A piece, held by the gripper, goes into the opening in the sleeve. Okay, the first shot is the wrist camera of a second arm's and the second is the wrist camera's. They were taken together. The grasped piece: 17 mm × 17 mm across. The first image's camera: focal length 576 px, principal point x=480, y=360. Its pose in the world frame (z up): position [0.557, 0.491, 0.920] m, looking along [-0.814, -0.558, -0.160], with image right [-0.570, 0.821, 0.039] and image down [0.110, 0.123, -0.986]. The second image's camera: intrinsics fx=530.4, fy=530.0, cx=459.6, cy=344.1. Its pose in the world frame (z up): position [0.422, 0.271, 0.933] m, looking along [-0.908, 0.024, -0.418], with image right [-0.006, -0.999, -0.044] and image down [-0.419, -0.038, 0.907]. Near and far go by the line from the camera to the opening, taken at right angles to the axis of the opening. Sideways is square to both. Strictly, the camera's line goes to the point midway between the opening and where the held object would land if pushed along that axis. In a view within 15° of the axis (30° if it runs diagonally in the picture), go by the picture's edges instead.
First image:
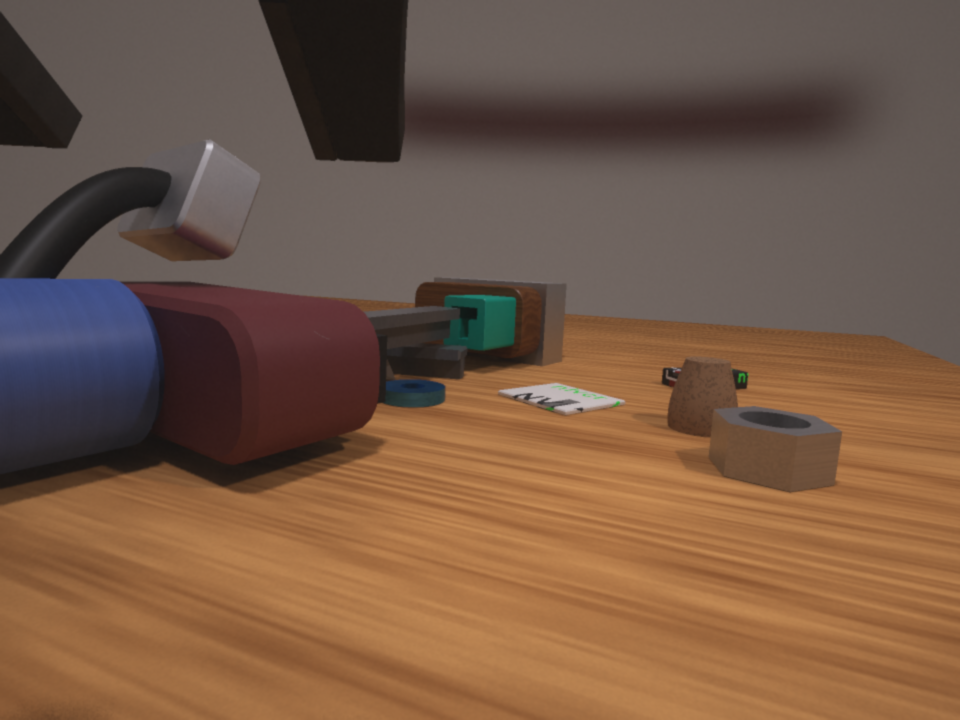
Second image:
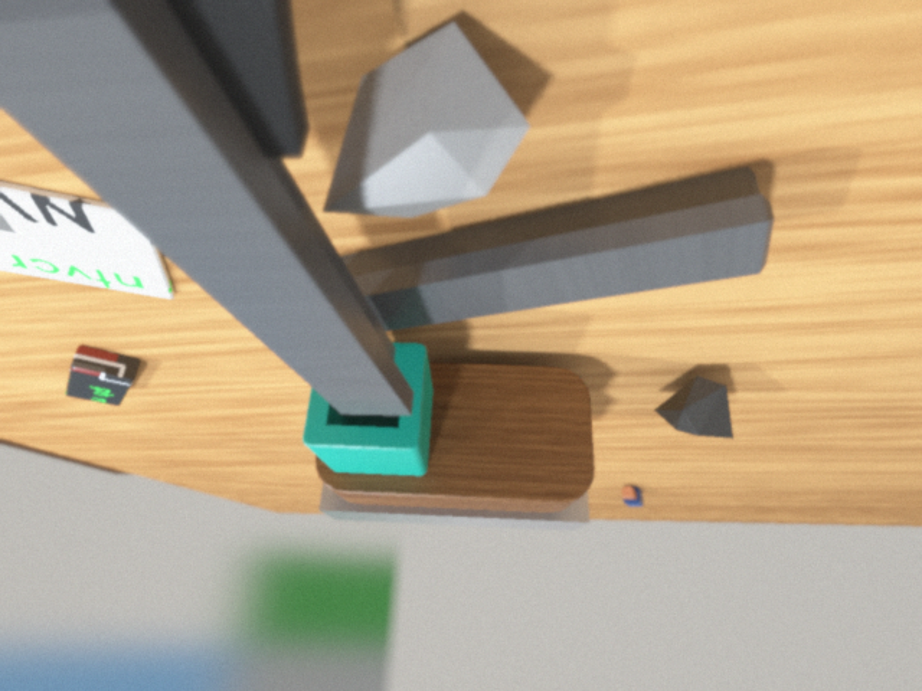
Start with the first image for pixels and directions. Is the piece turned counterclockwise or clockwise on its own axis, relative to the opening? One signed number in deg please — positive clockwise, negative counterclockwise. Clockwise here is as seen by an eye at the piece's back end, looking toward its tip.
+1

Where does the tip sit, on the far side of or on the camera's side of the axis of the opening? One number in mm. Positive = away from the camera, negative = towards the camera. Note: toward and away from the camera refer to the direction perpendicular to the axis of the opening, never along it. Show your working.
The first image: tip at x=447, y=322, opening at x=463, y=322
The second image: tip at x=382, y=382, opening at x=366, y=392
Let g be the gap along the axis, d the offset away from the first image's camera, and s the offset downward in the first image
s ≈ -1.3 mm
In the first image it looks 9.3 mm out along the axis: 0.6 g + 0.8 d = 9.3
In the second image it looks 4.3 mm across the axis (right is positive): 0.93 d + 0.37 s = 4.3
Solving: g = 8.6 mm, d = 5.1 mm
Answer: +5.1

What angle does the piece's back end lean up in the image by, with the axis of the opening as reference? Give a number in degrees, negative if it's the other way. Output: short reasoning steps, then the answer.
Tip at x=447, y=322
50 mm back along its center line: x=395, y=329
If it were straight, that would be at x=384, y=327
The difference has a component of 2.3 px down in the image
At about 2.05 px/mm, that's 2.3 / 2.05 = 1.1 mm
Its back end leans asin(1.1 / 50) = 1° that way, so its tip points up in the image
Answer: -1

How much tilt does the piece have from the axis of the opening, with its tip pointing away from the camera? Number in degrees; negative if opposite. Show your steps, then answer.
If it were straight, the piece would be seen about 38° from end-on
It's seen about 31° from end-on
Its back end leans 38 - 31 = 7° towards the camera, so its tip points away from the camera
Answer: +7
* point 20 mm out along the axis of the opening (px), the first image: x=441, y=325
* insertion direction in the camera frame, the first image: [0.57, -0.11, 0.81]
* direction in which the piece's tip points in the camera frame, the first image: [0.46, -0.13, 0.88]
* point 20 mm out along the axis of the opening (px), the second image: x=351, y=361
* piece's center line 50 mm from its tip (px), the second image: x=296, y=270
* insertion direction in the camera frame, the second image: [0.01, 0.42, 0.91]
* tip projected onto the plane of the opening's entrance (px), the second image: x=386, y=394
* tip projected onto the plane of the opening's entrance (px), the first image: x=456, y=321

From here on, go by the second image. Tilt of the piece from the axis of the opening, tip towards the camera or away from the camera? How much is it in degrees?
towards, 4°

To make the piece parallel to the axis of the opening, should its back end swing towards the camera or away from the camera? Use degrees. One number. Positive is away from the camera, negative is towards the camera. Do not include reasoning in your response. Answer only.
-4

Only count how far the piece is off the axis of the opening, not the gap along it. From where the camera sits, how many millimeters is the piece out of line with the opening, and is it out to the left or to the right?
4.4 mm, to the right

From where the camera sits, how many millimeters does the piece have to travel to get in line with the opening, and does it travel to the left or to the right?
4.4 mm, to the left
